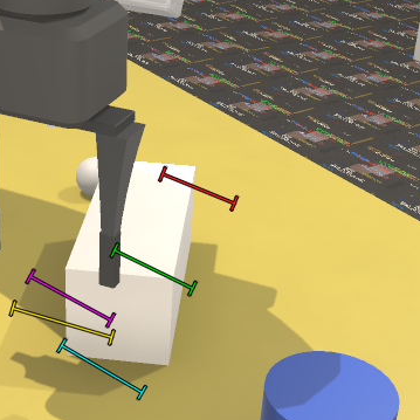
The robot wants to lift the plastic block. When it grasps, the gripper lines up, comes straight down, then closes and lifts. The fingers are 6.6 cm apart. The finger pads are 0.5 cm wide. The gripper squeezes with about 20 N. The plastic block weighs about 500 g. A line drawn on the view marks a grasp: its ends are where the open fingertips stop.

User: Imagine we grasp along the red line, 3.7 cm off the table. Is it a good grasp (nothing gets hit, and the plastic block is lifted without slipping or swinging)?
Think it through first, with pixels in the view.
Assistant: Open fingertips: [162, 174] and [234, 203]
Way in: clear.
Between the pads: nothing. They close 1.0 cm to the side of it.
Answer: No
